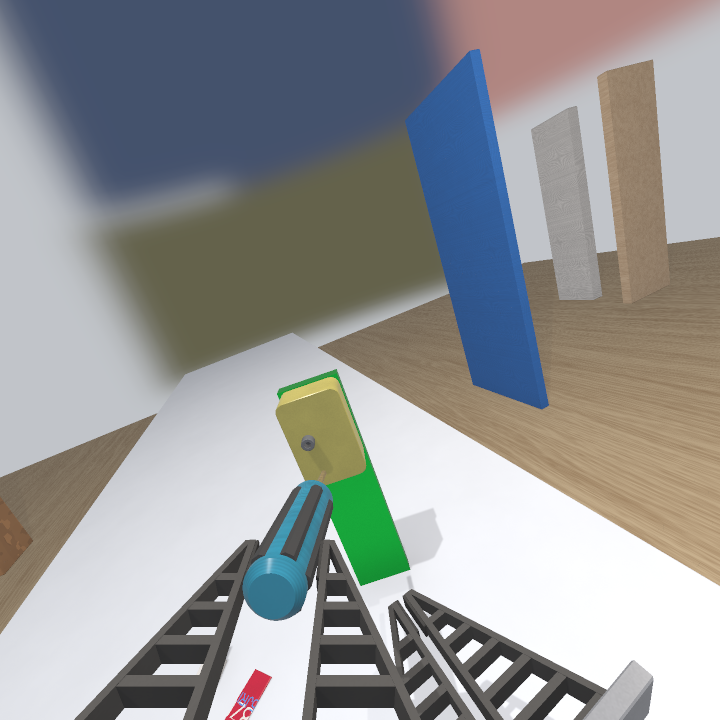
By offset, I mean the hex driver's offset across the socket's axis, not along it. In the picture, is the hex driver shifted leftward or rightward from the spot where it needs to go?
It's shifted rightward.
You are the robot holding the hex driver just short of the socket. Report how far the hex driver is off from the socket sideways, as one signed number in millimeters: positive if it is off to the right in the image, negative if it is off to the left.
+11.5 mm
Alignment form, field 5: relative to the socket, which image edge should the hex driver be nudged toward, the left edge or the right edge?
Left edge
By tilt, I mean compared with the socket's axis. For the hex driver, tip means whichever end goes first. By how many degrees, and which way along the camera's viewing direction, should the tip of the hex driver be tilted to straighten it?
11.6° toward the camera
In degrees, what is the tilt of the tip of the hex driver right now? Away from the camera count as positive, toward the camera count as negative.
+11.6°
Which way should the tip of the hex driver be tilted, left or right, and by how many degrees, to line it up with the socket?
Left, 8.6 degrees
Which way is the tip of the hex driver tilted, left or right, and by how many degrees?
Right, 8.6 degrees
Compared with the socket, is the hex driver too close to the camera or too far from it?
Too far
